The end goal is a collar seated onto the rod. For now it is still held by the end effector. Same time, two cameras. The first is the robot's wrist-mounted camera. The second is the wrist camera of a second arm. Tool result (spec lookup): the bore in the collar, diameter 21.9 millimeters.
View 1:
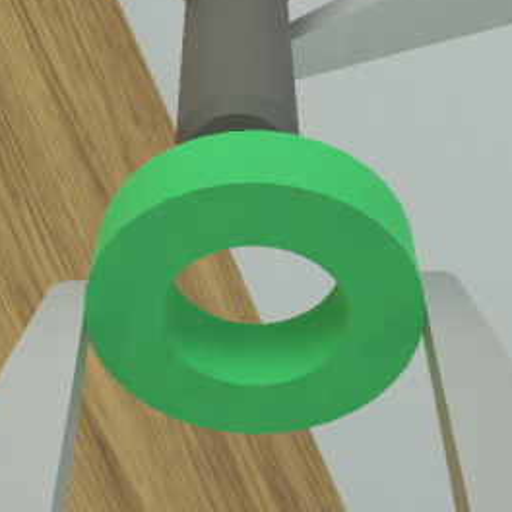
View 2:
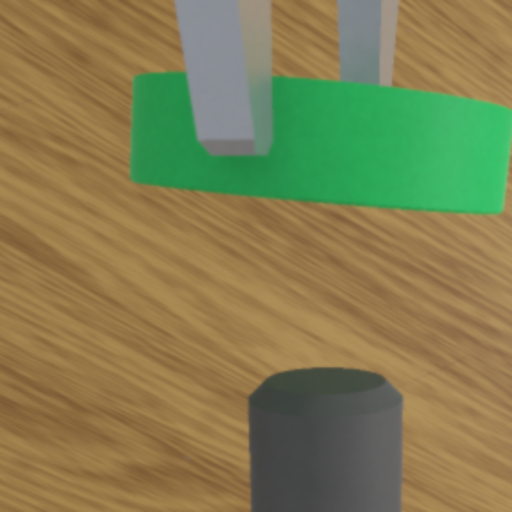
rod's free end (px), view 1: [237, 152]
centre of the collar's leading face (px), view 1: [255, 259]
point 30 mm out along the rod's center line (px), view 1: [238, 318]
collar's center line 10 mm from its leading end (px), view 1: [254, 317]
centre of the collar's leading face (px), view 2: [317, 196]
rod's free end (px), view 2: [325, 379]
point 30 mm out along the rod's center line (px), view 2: [323, 107]
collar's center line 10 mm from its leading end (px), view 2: [325, 100]
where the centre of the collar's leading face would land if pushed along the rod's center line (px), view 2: [319, 383]
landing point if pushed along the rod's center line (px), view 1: [252, 152]
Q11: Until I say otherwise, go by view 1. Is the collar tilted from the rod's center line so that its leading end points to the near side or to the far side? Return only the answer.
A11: far side
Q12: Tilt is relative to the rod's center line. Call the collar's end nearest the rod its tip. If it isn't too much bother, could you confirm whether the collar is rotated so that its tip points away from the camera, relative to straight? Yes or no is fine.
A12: Yes
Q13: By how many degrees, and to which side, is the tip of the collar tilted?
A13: 2° to the right
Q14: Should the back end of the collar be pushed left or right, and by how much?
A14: Right, 2°
